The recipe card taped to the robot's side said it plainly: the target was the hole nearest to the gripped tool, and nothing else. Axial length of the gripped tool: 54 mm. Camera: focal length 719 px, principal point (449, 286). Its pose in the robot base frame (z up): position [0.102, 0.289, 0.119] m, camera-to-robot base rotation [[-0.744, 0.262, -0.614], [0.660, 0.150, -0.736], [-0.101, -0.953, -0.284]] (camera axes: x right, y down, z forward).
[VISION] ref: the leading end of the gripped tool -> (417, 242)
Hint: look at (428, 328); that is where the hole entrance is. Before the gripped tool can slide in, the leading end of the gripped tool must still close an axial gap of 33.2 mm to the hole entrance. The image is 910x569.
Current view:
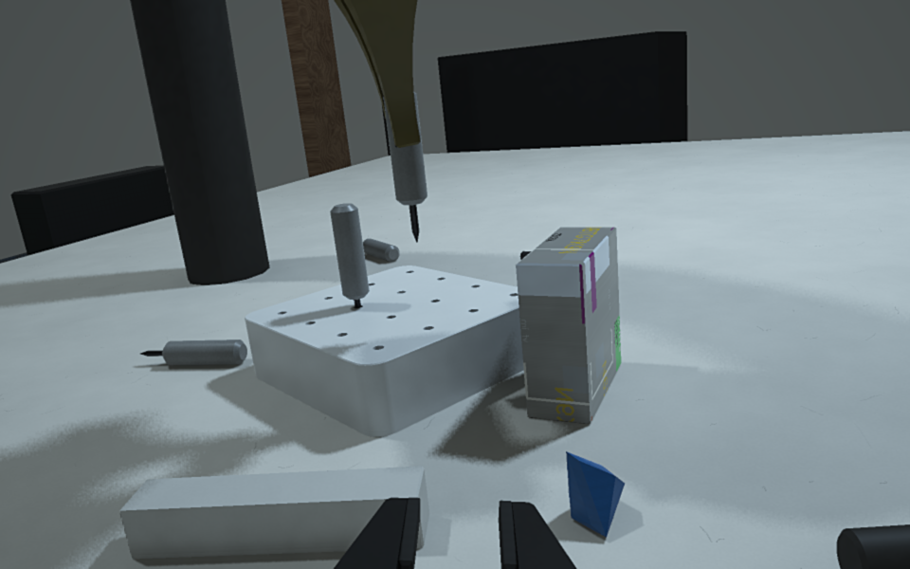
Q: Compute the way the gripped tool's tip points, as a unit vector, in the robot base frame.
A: [0.00, -0.01, -1.00]
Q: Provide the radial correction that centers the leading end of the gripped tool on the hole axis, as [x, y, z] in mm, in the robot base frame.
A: [-0.2, 0.6, 0.0]
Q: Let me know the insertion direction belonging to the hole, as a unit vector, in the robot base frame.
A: [0.00, 0.00, -1.00]
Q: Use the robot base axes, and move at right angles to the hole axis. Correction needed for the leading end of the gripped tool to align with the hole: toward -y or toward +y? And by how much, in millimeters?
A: 0.6 mm +y
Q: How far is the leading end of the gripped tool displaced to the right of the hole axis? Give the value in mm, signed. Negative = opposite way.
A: -0.6
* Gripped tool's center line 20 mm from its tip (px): (410, 188)
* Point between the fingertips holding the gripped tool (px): (405, 143)
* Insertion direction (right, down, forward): [0.10, 0.95, 0.28]
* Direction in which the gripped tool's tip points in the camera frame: [0.10, 0.95, 0.29]
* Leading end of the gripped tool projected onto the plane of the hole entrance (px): (427, 328)
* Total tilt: 0°
